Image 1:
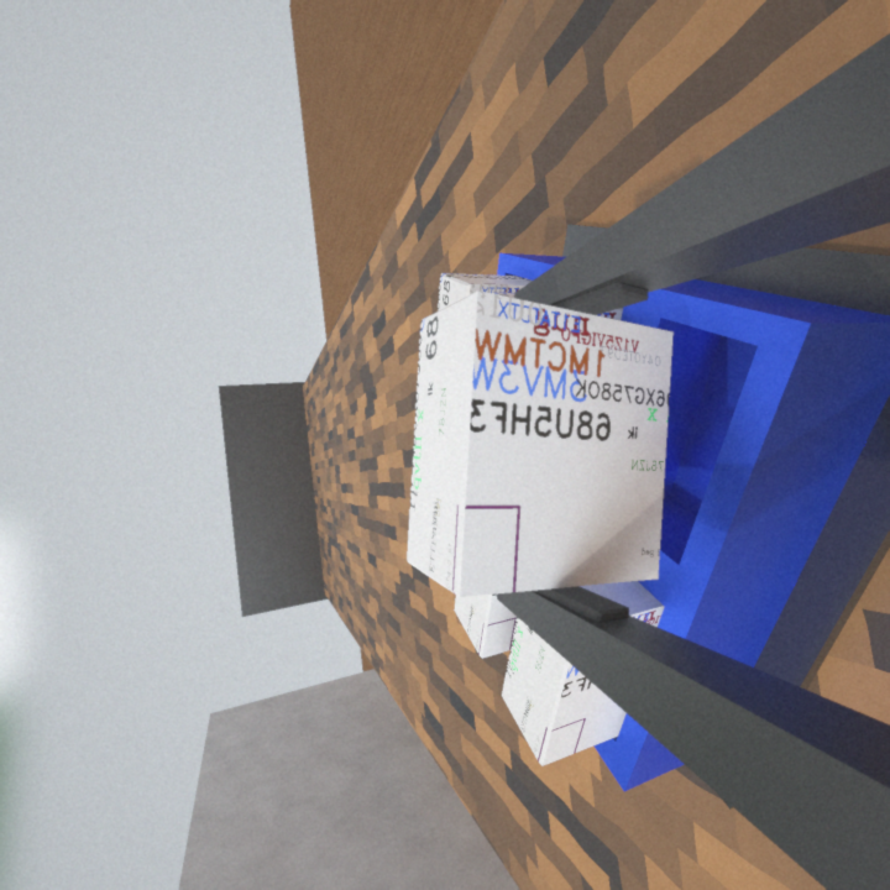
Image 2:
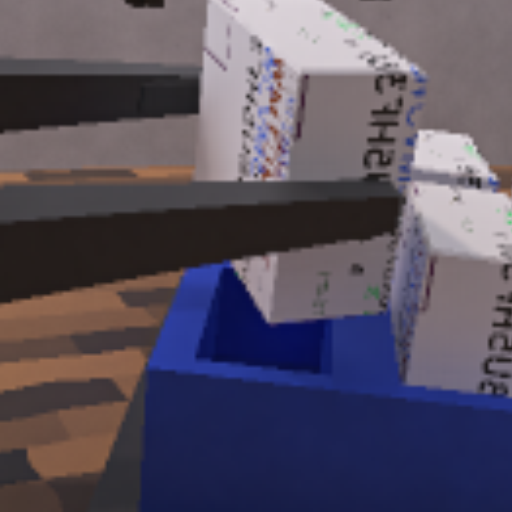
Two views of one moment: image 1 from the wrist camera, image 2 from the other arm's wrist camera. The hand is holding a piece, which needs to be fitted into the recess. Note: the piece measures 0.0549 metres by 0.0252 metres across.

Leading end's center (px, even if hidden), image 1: (625, 453)
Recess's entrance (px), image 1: (669, 442)
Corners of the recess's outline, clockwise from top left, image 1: (660, 317), (758, 345), (679, 565), (609, 508)
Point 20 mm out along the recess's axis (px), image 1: (606, 450)
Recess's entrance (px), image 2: (270, 314)
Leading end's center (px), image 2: (280, 255)
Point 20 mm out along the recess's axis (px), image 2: (280, 227)
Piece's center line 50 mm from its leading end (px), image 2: (308, 33)
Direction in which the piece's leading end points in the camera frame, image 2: [-0.11, 0.83, 0.55]
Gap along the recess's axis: 13.2 mm
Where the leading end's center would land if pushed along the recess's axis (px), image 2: (274, 312)
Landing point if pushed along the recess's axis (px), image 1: (665, 447)
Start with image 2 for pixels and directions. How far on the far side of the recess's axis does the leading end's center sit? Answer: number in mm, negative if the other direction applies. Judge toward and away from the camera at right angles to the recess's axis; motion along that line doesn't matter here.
1.8
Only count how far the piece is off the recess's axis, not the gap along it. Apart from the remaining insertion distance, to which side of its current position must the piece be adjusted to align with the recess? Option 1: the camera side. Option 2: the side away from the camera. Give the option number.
1
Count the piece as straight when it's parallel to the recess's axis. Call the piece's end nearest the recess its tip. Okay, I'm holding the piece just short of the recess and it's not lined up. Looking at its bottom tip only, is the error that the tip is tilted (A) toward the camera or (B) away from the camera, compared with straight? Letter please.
B
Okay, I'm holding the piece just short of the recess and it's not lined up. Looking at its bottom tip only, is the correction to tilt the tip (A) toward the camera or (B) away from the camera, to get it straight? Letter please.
A
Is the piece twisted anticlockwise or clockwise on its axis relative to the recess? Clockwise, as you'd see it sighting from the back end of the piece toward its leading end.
Anticlockwise
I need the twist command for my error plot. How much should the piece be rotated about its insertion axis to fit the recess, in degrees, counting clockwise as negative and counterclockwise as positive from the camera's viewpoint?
-24°
